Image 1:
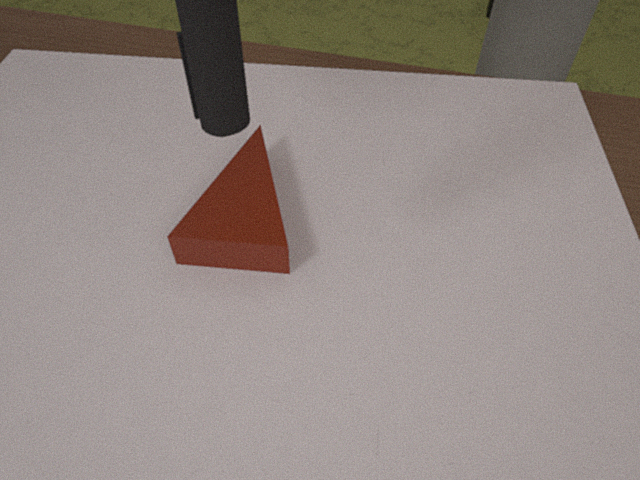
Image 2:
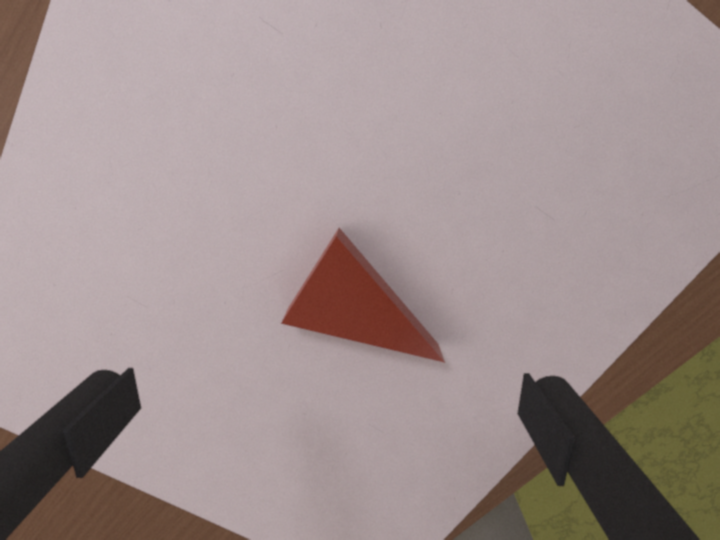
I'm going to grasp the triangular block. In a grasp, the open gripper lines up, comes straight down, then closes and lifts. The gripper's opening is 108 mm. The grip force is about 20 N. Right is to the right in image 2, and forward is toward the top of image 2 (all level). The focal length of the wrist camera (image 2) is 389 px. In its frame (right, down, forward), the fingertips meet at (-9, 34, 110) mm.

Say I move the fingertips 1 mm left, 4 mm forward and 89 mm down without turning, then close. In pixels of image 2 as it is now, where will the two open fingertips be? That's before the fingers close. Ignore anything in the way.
(233, 273) and (450, 276)

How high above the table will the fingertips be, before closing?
28 mm

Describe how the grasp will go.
The fingers miss it, and close on air.

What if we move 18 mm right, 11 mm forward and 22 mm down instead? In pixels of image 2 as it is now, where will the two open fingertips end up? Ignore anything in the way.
(223, 318) and (553, 322)
